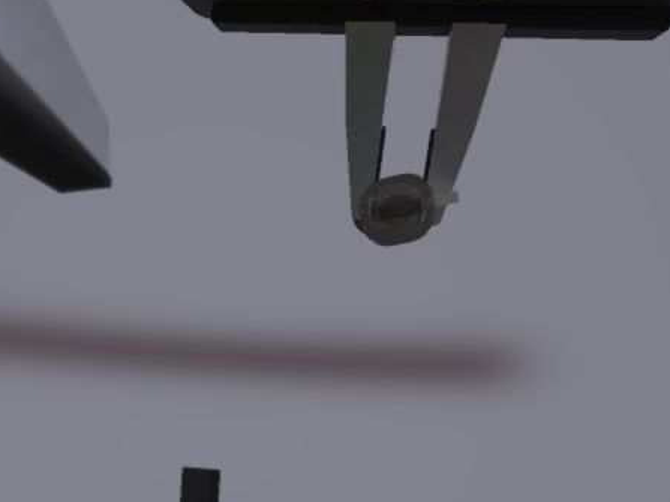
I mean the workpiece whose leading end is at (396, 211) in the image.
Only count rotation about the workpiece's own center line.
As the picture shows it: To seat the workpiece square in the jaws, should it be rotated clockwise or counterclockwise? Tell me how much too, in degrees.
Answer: 17 deg clockwise
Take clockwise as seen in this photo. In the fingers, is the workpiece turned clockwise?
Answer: No
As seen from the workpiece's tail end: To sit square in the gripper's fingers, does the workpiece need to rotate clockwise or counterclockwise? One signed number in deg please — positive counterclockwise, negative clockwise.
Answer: 17
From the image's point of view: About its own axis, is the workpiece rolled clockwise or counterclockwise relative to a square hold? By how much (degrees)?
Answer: 17 deg counterclockwise
